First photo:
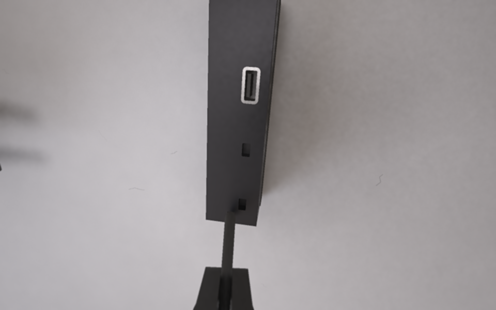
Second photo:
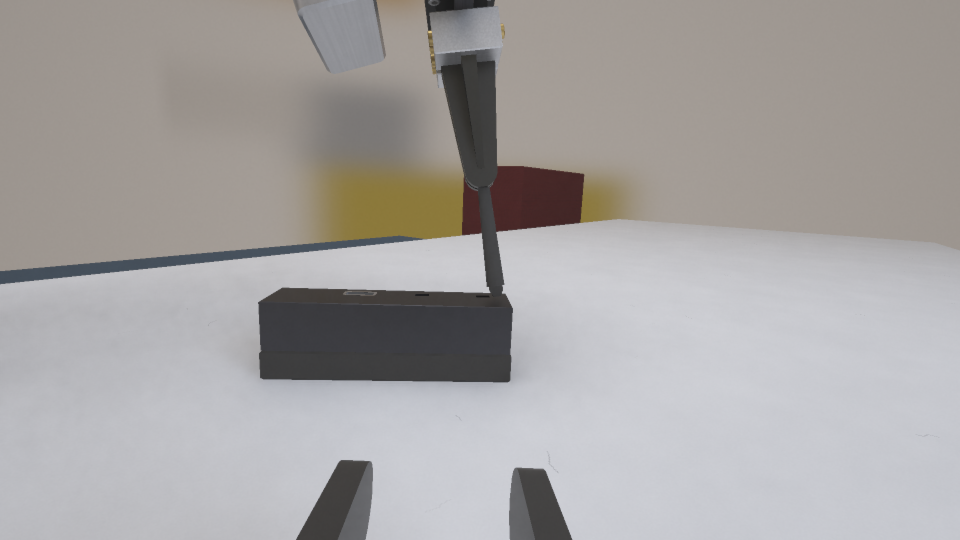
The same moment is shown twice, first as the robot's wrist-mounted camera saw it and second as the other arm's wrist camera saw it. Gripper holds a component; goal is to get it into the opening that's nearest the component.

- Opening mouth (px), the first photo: (242, 204)
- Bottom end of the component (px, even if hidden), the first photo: (230, 215)
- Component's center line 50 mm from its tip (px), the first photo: (226, 281)
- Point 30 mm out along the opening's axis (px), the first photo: (230, 242)
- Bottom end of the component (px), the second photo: (496, 296)
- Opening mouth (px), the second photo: (482, 296)
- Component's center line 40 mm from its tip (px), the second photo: (486, 209)
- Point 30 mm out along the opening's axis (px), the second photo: (485, 233)
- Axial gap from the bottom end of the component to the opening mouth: 2 mm
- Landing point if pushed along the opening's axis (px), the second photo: (496, 299)
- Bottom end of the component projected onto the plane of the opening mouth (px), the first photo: (231, 213)
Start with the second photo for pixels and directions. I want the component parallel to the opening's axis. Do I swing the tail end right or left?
Right
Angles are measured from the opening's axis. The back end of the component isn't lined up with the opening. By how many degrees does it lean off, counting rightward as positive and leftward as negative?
-10°
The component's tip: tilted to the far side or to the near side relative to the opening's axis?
Near side
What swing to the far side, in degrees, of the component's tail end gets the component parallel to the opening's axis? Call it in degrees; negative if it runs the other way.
-8
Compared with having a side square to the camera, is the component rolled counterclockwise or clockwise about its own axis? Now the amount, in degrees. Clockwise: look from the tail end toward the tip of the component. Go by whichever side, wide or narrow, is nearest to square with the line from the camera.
Can't tell exactly from this view: probably between 25° clockwise and 10° counterclockwise. A closer look or another angle would help.
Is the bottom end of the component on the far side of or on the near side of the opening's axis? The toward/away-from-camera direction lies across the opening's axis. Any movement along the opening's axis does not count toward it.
Near side
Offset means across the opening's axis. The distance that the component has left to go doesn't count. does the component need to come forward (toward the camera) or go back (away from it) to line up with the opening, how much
back, 5 mm
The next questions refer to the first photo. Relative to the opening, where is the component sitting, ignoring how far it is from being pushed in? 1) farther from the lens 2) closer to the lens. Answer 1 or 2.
1
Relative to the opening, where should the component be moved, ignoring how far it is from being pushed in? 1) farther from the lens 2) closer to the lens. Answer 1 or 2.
2
